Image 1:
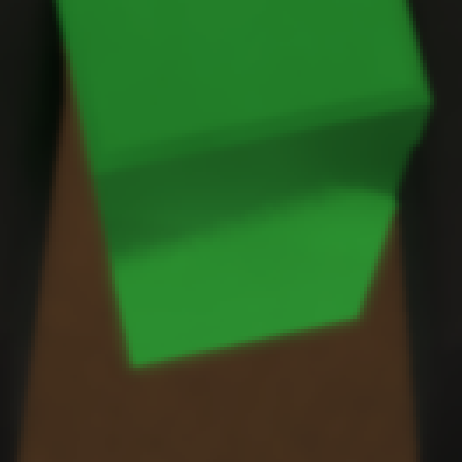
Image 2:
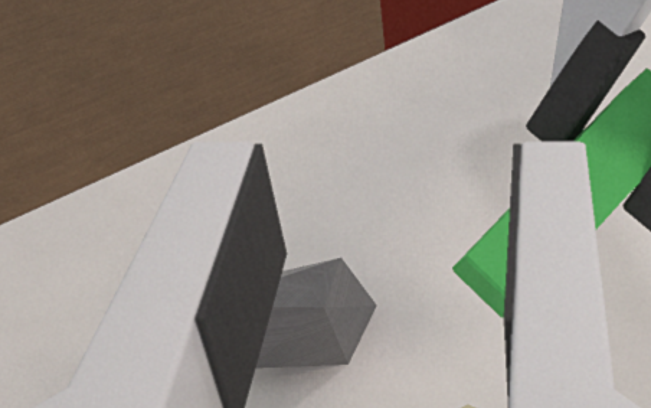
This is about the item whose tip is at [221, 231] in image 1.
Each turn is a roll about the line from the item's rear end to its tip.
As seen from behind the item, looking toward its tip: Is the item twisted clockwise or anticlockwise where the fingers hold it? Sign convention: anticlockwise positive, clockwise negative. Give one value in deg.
+13.5
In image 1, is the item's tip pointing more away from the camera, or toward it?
away
